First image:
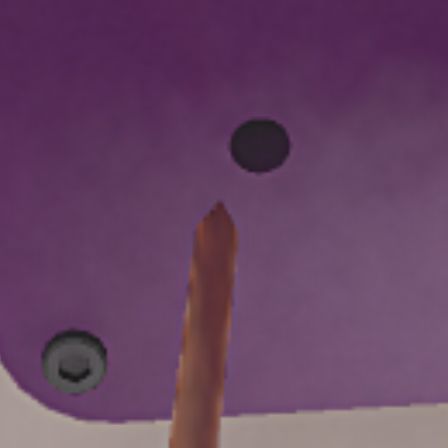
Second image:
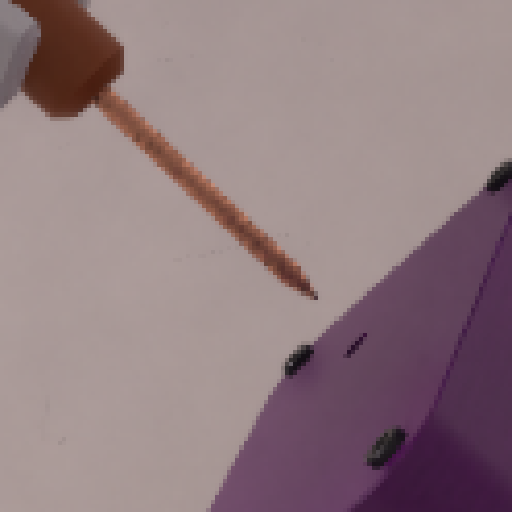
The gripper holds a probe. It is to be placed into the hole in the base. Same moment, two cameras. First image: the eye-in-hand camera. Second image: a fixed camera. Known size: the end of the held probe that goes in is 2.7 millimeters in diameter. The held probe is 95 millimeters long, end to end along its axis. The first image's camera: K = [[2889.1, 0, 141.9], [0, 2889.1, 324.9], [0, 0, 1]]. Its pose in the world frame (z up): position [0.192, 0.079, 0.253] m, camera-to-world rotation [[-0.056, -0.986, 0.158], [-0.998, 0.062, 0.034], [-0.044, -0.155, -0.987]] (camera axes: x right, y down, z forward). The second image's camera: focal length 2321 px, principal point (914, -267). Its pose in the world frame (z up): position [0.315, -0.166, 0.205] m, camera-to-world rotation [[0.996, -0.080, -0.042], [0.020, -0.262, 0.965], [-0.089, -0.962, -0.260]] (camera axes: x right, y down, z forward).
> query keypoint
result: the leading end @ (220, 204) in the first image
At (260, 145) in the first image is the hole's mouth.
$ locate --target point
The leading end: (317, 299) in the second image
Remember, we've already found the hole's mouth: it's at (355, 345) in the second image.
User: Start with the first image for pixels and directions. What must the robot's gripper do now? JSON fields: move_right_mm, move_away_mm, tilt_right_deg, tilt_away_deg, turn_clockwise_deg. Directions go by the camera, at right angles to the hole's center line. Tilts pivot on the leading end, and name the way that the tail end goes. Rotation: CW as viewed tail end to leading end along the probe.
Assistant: {"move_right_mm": 2.8, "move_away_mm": -0.6, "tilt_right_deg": 4, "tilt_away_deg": -2, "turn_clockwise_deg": 0}
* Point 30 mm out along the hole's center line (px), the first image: (279, 380)
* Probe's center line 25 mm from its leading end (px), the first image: (196, 421)
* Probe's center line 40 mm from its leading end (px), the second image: (67, 63)
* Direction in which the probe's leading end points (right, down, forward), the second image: [0.70, 0.71, 0.10]
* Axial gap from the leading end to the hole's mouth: 6.7 mm
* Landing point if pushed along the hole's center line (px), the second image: (358, 336)
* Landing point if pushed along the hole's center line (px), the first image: (217, 157)
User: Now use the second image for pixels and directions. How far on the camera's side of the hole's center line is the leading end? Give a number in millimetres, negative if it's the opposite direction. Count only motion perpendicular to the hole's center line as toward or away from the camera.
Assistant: -2.7
